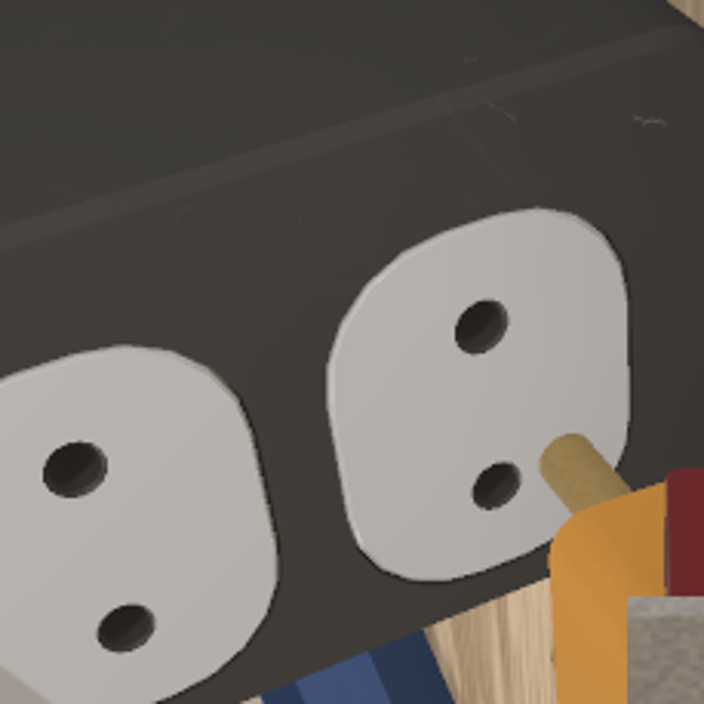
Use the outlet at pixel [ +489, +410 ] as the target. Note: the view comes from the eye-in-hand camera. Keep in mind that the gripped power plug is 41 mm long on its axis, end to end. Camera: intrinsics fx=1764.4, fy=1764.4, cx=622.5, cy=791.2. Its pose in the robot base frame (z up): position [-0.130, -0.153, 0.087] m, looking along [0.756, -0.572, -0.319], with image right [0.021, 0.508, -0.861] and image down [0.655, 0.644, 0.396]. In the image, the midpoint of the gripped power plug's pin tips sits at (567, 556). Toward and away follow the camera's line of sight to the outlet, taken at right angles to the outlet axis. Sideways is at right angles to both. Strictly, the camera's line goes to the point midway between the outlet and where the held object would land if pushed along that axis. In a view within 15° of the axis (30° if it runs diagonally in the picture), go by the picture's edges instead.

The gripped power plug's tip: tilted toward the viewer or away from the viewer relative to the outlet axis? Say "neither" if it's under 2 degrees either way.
away
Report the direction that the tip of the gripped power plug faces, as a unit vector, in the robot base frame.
[0.03, -1.00, -0.05]
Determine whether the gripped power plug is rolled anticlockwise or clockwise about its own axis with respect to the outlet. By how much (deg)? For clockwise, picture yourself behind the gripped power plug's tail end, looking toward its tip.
1 degree clockwise
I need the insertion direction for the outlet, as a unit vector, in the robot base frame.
[0.00, -1.00, 0.00]
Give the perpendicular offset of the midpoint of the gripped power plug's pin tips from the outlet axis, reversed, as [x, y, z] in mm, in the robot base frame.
[14.5, 0.0, -11.5]
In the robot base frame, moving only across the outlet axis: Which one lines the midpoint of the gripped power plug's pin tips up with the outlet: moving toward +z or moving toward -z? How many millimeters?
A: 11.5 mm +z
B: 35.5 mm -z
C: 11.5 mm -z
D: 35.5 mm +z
C
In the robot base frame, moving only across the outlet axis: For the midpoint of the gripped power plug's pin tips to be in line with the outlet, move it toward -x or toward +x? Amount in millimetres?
14.5 mm +x
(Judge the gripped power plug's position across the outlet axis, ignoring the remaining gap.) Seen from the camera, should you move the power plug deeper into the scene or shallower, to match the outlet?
Deeper
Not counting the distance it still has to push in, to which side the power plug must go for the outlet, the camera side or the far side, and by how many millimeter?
To the far side, 18.2 mm.
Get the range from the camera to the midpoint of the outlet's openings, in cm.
17.8 cm
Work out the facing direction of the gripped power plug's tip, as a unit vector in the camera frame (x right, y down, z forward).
[-0.46, -0.64, 0.61]
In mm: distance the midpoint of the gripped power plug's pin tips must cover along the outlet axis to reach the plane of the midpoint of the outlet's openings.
37.4 mm
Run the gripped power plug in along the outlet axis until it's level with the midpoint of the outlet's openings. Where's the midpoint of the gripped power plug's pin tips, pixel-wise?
(363, 319)
